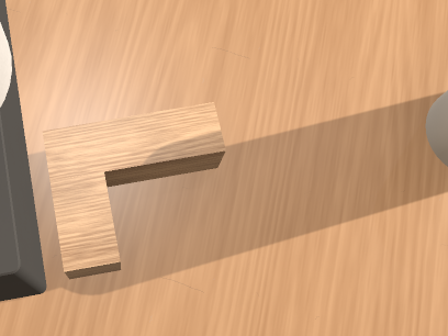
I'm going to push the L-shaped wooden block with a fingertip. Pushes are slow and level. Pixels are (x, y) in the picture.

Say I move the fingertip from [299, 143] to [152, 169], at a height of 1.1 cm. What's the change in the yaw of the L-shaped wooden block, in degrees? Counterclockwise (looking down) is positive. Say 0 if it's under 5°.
0
